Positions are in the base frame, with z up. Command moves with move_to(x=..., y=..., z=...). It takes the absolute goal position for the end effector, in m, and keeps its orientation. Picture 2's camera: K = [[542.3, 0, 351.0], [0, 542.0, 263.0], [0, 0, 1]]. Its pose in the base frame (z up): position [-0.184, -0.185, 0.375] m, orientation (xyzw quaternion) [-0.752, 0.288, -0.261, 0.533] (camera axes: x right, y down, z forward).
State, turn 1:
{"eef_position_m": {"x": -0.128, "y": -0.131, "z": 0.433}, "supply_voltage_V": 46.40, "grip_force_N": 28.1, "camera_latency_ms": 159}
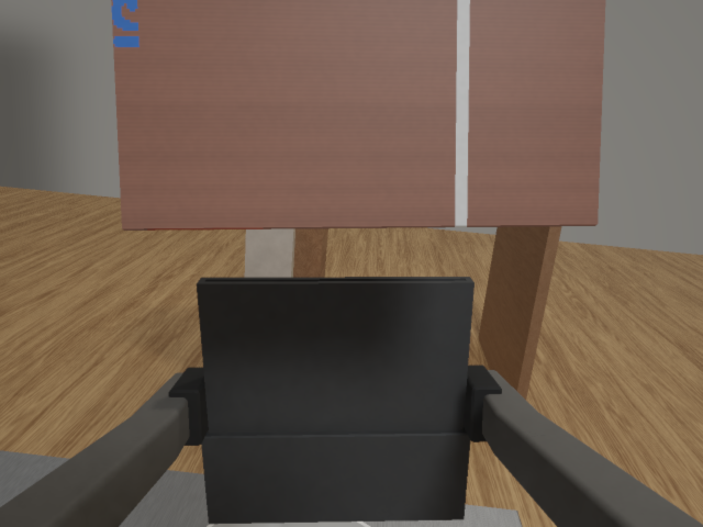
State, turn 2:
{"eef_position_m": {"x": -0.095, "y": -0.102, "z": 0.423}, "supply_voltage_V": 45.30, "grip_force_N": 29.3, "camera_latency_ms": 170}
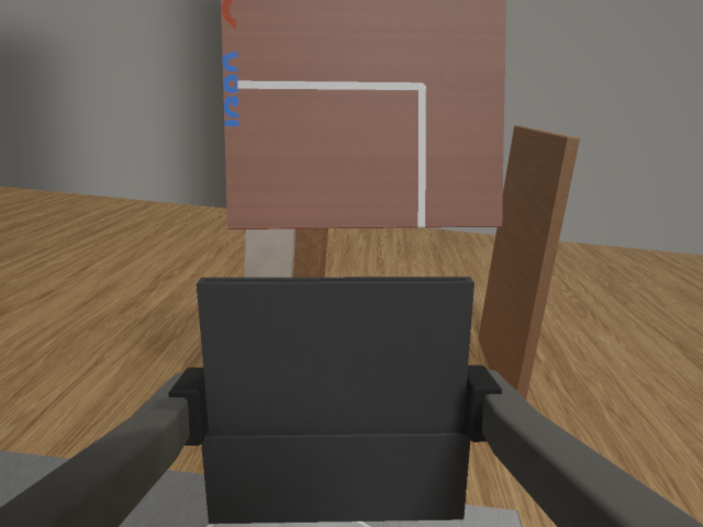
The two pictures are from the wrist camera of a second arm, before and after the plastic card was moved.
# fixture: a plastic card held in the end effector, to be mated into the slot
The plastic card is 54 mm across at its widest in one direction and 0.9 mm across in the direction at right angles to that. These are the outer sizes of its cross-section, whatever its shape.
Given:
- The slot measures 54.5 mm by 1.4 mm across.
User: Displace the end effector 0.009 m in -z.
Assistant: move_to(x=-0.095, y=-0.102, z=0.414)

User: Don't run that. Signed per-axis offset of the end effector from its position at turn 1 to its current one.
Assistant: {"x": 0.033, "y": 0.029, "z": -0.010}

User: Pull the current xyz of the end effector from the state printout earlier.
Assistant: {"x": -0.095, "y": -0.102, "z": 0.423}
